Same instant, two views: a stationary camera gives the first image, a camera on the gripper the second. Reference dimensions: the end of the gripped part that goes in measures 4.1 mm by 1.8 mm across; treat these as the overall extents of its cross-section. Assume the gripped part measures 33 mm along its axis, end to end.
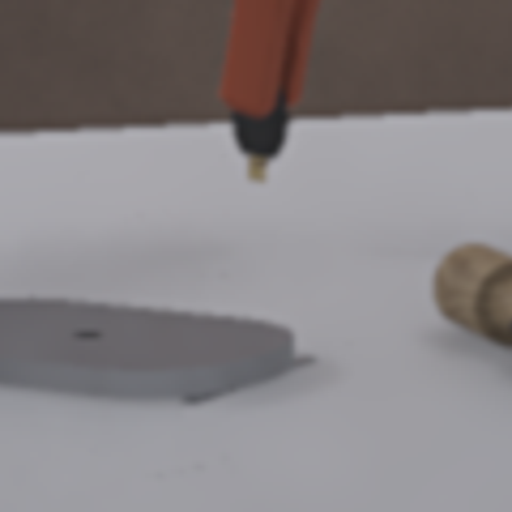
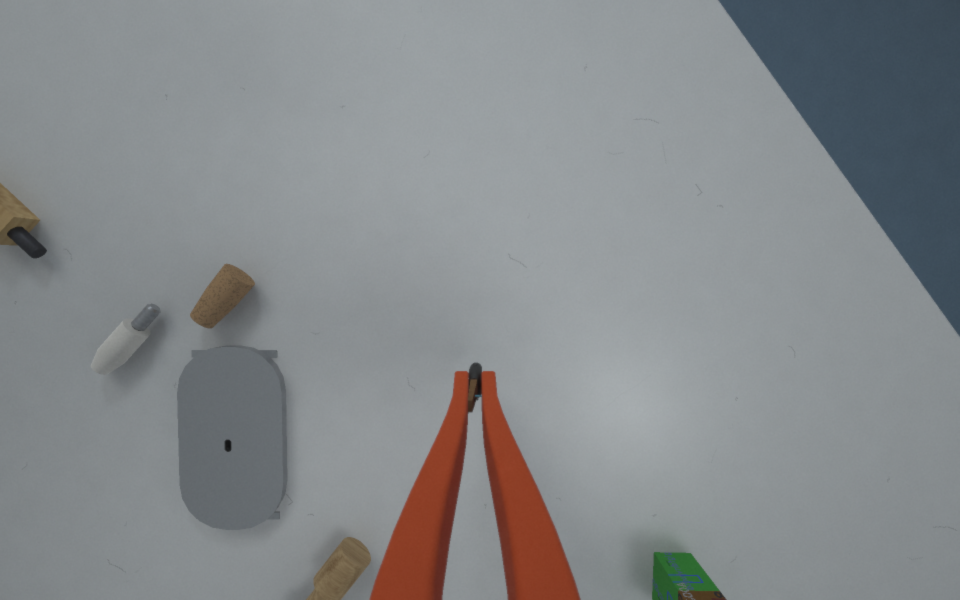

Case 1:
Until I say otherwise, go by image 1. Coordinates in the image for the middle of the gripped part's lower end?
(257, 180)
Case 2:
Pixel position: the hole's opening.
(86, 334)
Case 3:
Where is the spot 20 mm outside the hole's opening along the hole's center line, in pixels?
(81, 212)
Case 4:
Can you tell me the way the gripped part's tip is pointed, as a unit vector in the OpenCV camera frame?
[-0.02, 0.93, 0.36]
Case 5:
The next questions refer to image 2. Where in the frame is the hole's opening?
(227, 445)
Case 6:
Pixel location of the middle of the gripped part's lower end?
(477, 369)
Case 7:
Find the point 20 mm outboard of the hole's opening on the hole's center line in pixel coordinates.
(198, 466)
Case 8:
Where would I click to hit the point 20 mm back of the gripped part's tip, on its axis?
(473, 389)
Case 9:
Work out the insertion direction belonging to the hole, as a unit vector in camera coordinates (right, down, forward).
[0.00, -0.05, 1.00]
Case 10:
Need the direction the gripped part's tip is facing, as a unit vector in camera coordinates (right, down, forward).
[0.08, -0.19, 0.98]
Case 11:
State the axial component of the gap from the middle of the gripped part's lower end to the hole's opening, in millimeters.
7.6
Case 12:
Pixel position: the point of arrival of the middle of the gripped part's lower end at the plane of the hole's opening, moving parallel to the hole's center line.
(477, 365)
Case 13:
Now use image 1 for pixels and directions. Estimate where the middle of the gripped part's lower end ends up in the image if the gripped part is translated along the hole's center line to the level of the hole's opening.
(258, 219)
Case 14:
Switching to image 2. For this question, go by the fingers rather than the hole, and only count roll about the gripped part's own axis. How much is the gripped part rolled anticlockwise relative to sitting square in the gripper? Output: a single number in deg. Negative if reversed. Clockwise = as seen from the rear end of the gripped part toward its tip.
0
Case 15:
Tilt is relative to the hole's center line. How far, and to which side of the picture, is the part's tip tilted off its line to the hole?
5° to the right
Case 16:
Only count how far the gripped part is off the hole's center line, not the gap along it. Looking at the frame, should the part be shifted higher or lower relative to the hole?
Lower
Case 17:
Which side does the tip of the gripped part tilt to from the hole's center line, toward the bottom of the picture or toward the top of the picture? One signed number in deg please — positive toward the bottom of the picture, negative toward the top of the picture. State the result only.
-8
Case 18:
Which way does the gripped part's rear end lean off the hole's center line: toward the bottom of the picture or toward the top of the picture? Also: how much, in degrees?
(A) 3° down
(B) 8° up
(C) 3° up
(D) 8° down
D
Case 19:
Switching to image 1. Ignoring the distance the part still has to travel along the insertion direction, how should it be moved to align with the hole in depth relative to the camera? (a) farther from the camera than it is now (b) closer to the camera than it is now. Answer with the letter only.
b
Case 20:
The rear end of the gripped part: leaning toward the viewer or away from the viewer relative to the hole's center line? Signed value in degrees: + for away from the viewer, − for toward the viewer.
-9
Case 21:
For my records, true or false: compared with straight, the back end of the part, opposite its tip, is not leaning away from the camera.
True
